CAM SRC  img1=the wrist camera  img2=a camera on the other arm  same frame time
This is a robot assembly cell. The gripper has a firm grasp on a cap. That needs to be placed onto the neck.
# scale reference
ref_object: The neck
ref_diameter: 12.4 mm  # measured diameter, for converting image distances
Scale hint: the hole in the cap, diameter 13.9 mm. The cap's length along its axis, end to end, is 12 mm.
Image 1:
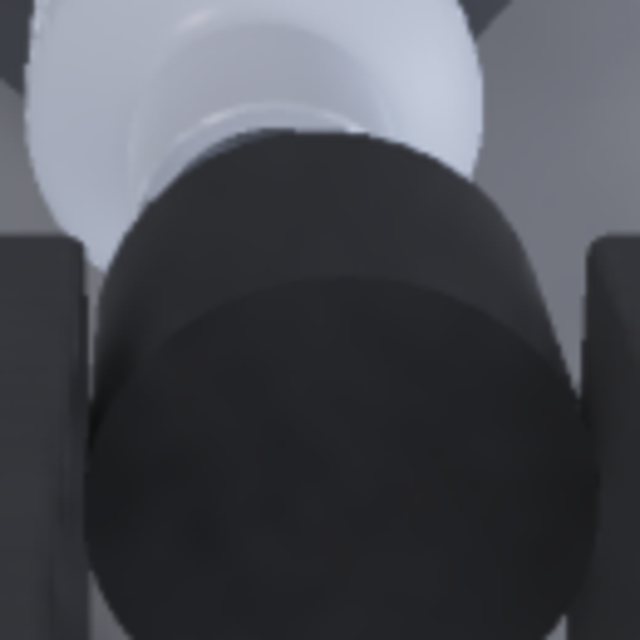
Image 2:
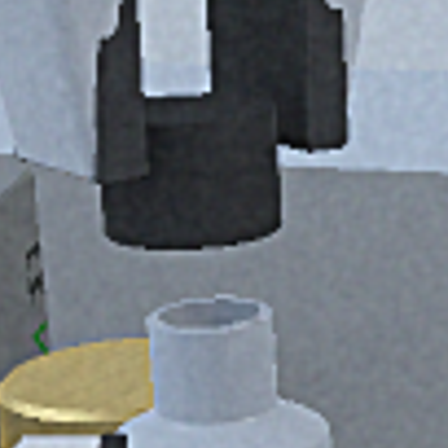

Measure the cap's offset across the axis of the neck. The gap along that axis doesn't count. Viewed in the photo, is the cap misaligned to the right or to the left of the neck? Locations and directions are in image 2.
Left
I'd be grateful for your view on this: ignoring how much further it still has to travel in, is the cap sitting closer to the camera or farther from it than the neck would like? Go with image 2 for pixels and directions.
closer
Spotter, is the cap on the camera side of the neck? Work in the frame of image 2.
Yes
